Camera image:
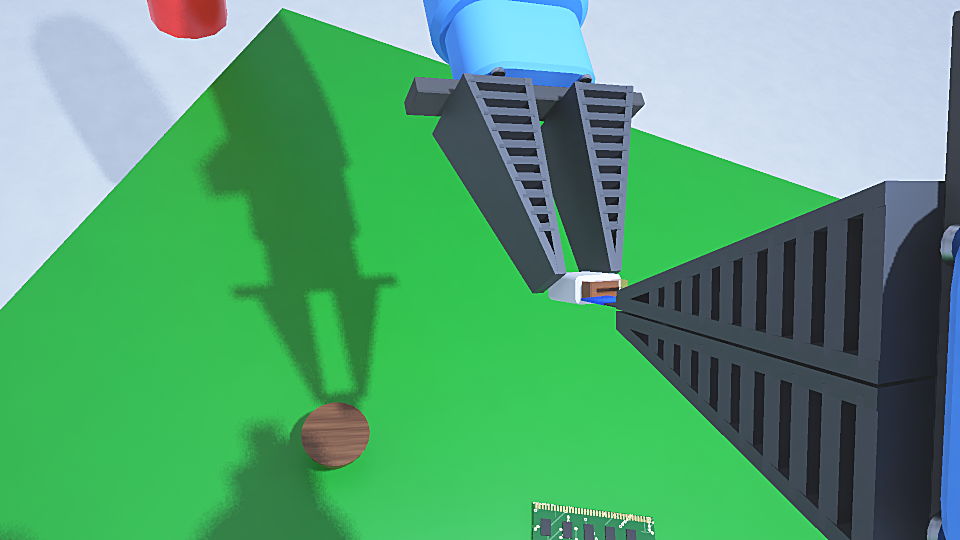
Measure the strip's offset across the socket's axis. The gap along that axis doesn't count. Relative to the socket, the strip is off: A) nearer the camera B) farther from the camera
A
